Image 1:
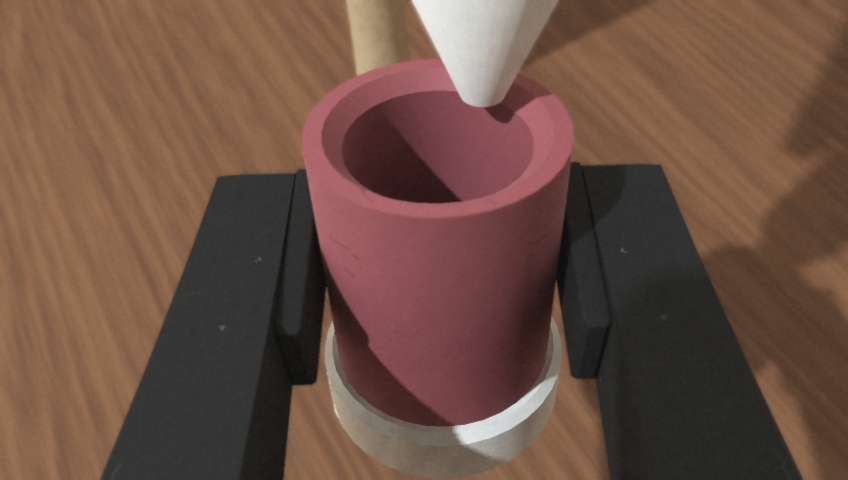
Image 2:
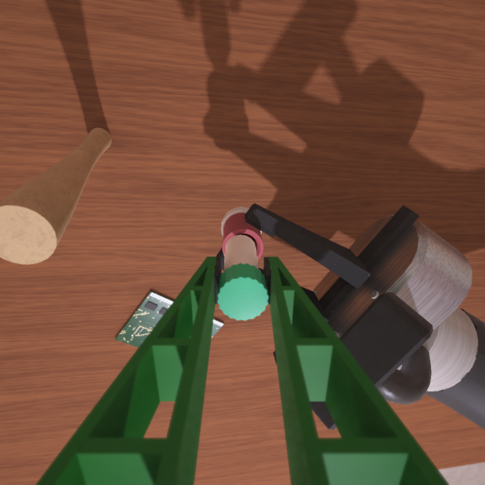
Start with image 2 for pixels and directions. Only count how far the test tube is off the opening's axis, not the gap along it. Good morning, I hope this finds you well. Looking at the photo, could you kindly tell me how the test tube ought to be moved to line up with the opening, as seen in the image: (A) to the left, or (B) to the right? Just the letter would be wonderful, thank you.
B
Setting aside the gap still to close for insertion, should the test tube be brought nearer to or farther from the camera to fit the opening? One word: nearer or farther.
farther
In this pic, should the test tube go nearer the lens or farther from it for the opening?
Farther
